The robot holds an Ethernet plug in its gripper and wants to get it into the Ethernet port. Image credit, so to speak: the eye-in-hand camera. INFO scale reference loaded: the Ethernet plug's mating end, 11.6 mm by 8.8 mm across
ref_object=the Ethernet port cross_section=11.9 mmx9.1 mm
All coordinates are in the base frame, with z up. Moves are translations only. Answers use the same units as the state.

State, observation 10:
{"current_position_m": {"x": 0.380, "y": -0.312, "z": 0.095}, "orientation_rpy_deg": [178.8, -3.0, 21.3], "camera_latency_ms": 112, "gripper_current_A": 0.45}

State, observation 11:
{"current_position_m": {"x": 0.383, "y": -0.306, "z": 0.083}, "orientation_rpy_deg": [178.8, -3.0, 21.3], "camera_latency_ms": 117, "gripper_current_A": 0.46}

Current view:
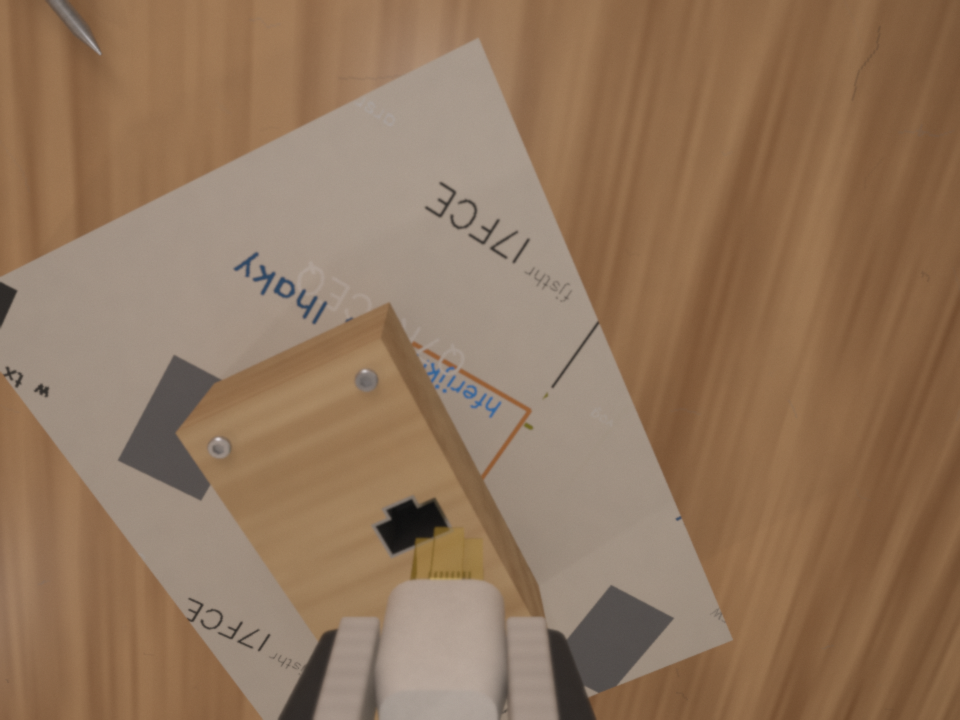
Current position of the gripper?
{"x": 0.383, "y": -0.306, "z": 0.083}

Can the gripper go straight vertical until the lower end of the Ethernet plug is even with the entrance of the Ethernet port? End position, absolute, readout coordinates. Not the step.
{"x": 0.383, "y": -0.306, "z": 0.075}

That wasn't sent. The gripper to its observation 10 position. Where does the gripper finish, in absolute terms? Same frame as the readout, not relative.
{"x": 0.380, "y": -0.312, "z": 0.095}
